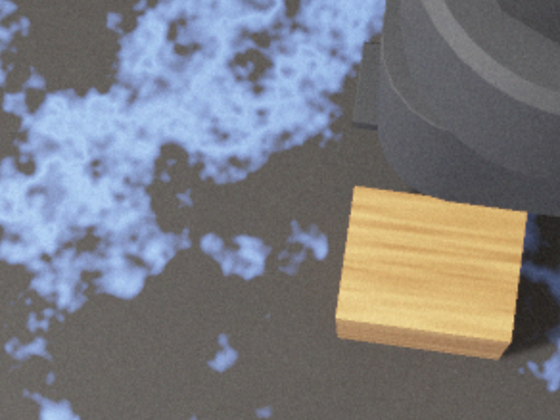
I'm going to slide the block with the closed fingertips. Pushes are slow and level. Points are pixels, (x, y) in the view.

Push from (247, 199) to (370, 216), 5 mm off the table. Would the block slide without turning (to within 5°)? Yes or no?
No
